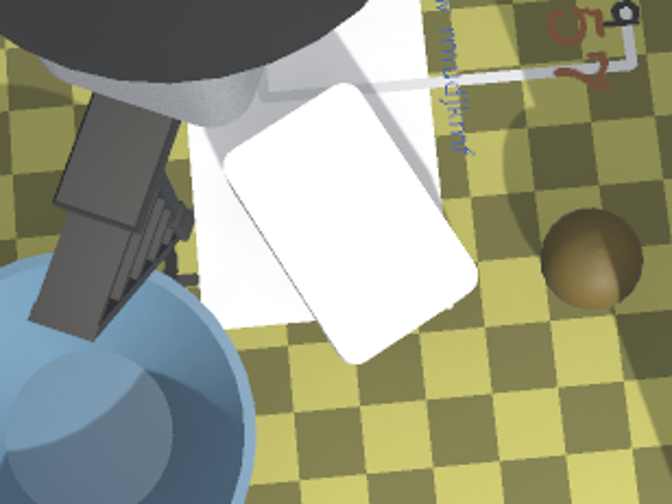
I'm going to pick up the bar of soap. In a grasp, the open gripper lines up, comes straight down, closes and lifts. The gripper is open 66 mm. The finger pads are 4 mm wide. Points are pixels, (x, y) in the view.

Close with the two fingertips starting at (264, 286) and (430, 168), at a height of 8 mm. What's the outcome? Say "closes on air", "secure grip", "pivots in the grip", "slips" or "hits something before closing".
secure grip
